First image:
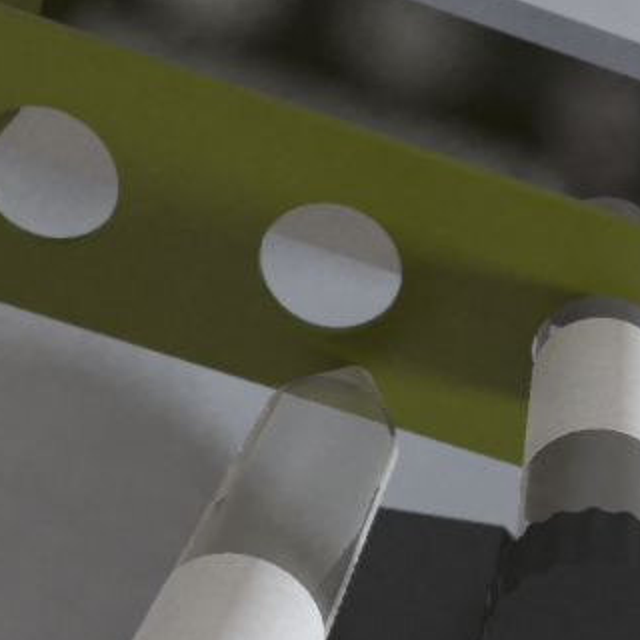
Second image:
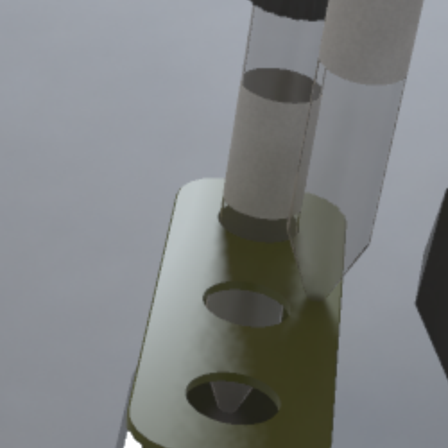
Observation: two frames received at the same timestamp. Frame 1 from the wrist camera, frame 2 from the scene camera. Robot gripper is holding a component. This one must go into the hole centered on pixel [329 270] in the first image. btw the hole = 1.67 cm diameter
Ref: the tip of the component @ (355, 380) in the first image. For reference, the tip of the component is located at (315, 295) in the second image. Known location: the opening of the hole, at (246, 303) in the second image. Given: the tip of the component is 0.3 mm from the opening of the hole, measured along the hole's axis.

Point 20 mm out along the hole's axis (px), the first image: (300, 350)
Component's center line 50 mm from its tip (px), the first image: (239, 626)
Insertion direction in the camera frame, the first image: [0.03, -0.49, 0.87]
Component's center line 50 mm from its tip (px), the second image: (363, 61)
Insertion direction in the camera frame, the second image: [-0.16, 0.83, 0.54]
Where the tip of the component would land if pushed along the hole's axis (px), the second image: (315, 296)
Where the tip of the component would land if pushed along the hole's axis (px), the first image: (356, 379)
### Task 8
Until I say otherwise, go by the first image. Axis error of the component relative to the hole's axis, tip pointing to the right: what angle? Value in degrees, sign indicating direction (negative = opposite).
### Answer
5
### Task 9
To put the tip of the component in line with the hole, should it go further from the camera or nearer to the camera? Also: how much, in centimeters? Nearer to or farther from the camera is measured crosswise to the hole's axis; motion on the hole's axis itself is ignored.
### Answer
Nearer, 1.27 cm
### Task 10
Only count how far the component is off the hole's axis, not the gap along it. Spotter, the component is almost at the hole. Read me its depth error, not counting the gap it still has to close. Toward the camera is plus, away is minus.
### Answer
-12.7 mm
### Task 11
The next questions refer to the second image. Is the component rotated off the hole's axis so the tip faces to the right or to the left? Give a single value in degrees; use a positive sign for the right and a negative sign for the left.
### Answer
-1
